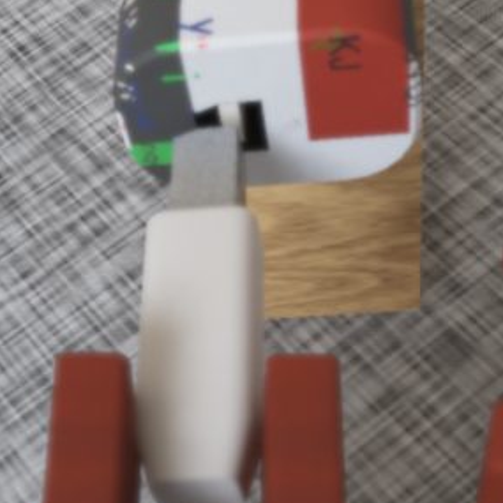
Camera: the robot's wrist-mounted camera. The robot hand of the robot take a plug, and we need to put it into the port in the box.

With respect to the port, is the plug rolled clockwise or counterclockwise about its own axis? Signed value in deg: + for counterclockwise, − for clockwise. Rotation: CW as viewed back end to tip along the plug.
1.1
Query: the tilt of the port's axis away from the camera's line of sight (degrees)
48.7°
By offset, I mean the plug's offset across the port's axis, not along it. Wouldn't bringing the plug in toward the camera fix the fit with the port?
Yes
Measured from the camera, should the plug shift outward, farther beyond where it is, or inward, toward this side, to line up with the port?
Inward
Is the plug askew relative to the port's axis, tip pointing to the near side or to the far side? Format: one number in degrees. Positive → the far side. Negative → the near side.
0.0
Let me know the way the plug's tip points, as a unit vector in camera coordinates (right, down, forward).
[0.02, -0.87, 0.50]
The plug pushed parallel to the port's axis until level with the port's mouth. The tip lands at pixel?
(210, 133)
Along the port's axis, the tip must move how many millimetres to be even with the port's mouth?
2.6 mm
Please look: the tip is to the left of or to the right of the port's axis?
left
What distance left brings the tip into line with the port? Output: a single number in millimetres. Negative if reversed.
-2.4
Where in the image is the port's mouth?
(231, 128)
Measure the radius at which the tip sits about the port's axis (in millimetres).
2.5 mm
